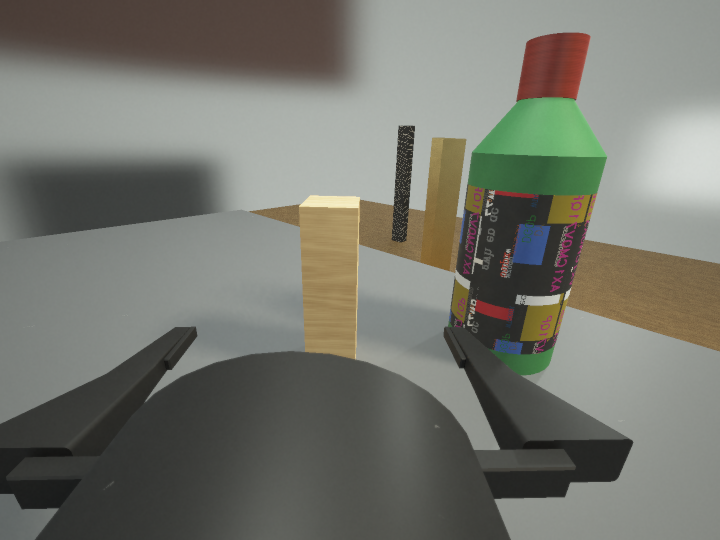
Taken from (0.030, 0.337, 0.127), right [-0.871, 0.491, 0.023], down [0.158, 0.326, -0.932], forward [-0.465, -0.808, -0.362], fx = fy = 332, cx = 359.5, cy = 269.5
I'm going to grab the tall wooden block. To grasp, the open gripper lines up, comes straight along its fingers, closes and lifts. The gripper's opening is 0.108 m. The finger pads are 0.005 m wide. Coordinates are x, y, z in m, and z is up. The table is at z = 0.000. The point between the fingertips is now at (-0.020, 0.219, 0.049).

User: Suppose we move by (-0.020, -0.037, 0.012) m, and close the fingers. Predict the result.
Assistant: It's held firmly, and lifts cleanly.
